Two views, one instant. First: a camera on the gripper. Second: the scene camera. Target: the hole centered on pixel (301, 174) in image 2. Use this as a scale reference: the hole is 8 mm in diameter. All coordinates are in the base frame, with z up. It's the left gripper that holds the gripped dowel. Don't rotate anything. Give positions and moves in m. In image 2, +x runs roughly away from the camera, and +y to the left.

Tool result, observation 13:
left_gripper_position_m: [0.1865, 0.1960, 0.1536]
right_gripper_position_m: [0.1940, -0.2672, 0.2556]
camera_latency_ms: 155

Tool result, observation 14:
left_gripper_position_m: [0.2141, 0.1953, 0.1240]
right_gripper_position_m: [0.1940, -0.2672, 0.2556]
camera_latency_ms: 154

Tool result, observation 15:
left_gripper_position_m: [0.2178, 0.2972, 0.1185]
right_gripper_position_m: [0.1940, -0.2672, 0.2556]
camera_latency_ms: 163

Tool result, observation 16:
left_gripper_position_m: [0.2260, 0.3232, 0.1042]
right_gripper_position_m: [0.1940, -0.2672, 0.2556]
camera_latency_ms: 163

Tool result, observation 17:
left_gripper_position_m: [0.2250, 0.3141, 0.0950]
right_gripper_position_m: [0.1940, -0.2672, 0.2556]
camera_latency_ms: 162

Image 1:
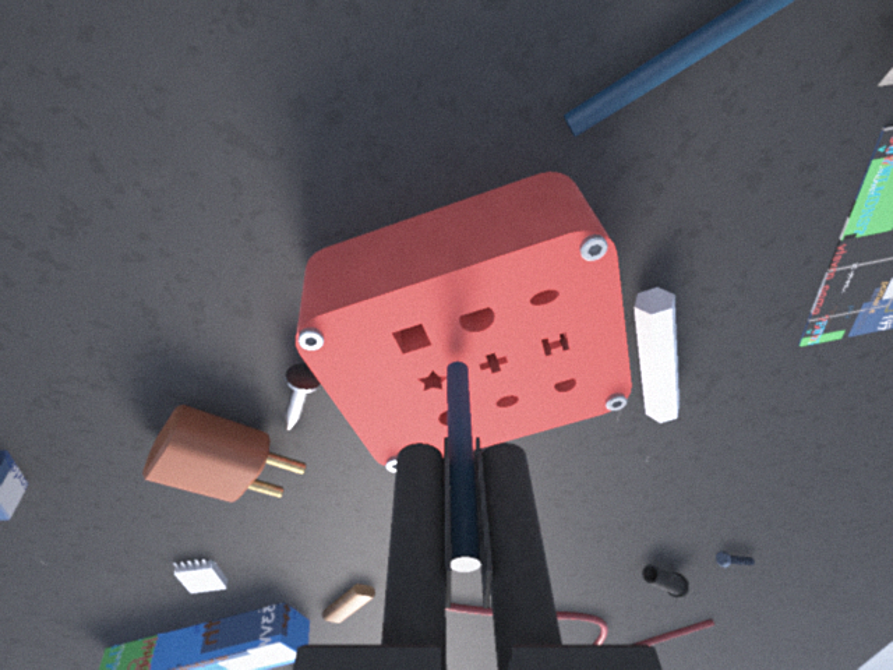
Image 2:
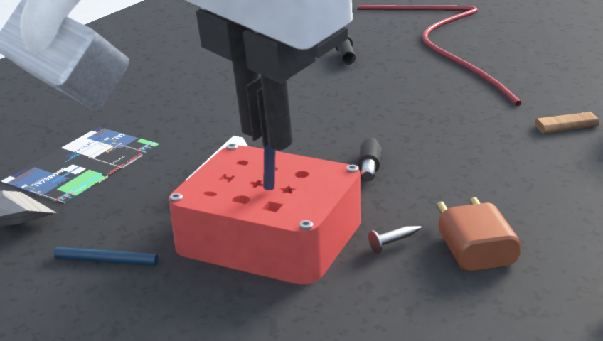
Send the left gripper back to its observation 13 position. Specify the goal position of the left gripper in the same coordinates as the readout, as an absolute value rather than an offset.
[0.1865, 0.1960, 0.1536]

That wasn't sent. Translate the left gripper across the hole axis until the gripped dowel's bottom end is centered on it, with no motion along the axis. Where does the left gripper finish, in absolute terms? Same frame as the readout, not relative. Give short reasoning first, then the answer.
Now at [0.2250, 0.3141, 0.0950]
Move by [0.0143, -0.0192, 0.0000]
x: 0.2250 + 0.0143 = 0.2393
y: 0.3141 - 0.0192 = 0.2949
z: 0.0950 + 0.0000 = 0.0950
Answer: [0.2393, 0.2949, 0.0950]

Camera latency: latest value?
162 ms
